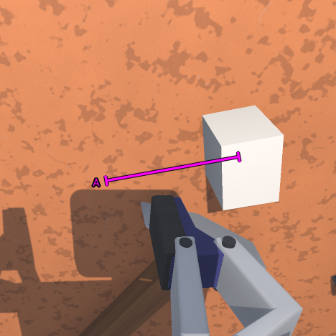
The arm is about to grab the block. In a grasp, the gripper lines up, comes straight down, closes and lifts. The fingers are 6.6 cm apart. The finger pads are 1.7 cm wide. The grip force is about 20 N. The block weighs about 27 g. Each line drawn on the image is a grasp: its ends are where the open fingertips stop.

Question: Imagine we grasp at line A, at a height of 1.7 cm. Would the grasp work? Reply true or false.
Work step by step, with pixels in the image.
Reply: Open fingertips: [106, 180] and [238, 156]
Way in: a finger hits the block at [269, 153].
Answer: false
